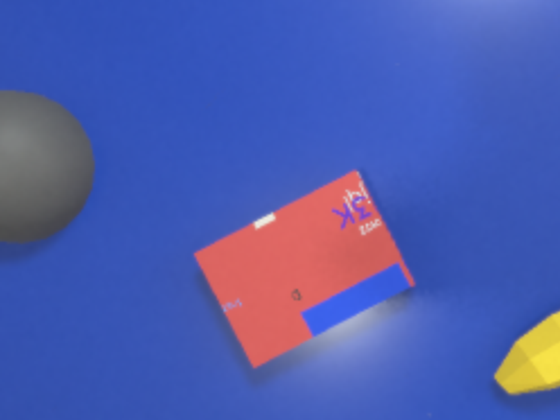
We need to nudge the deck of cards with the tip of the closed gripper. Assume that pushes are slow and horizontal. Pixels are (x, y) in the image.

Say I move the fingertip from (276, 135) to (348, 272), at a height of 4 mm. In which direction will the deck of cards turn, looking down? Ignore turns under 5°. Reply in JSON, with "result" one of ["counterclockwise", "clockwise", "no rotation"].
{"result": "clockwise"}
